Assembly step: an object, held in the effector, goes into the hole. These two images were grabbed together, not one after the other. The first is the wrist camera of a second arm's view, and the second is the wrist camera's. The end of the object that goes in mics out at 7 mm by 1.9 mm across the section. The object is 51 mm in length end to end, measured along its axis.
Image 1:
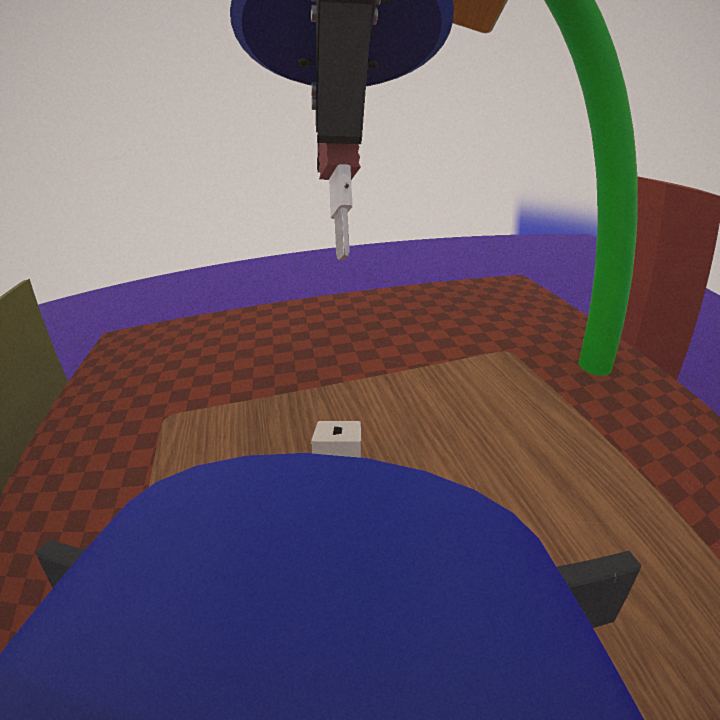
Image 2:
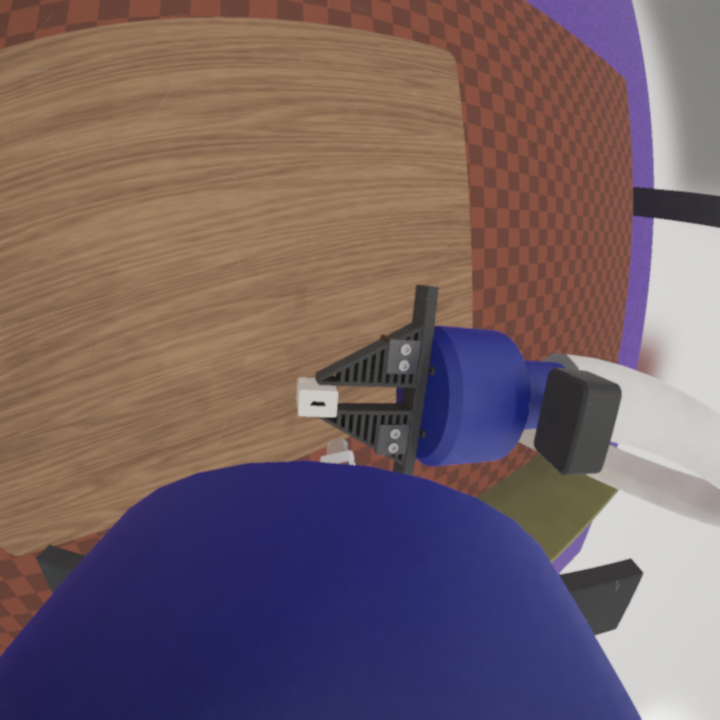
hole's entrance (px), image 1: (337, 430)
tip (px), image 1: (343, 257)
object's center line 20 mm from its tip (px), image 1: (340, 186)
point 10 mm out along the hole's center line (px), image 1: (337, 395)
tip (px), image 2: (336, 440)
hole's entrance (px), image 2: (318, 403)
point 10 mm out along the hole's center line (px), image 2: (320, 411)
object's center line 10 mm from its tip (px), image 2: (336, 454)
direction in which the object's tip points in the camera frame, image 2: [-0.05, -0.26, 0.96]
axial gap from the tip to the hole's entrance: 46.0 mm
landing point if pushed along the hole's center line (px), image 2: (323, 400)
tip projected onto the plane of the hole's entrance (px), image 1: (344, 433)
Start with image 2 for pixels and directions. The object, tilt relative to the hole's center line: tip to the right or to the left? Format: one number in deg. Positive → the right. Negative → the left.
8.1
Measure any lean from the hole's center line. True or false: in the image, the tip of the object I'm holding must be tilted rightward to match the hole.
False
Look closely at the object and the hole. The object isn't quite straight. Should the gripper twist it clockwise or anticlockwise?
clockwise
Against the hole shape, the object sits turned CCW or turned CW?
CCW
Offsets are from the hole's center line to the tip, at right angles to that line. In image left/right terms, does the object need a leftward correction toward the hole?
Yes
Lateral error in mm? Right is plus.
2.9 mm
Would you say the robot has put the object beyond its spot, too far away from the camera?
No
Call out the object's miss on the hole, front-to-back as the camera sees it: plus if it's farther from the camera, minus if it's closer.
-1.0 mm
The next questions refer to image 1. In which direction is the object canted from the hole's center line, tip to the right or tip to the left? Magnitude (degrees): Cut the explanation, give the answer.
right, 2.9°
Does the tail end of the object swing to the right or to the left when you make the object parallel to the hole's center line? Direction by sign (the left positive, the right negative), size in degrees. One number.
-2.9
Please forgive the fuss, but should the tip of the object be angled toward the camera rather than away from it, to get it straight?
No
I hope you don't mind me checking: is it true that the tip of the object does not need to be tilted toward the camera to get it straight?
Yes
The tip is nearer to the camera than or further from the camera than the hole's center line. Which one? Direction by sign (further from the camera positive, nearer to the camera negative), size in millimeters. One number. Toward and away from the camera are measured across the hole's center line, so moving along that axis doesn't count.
-2.4
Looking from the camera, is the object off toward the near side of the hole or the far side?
Near side
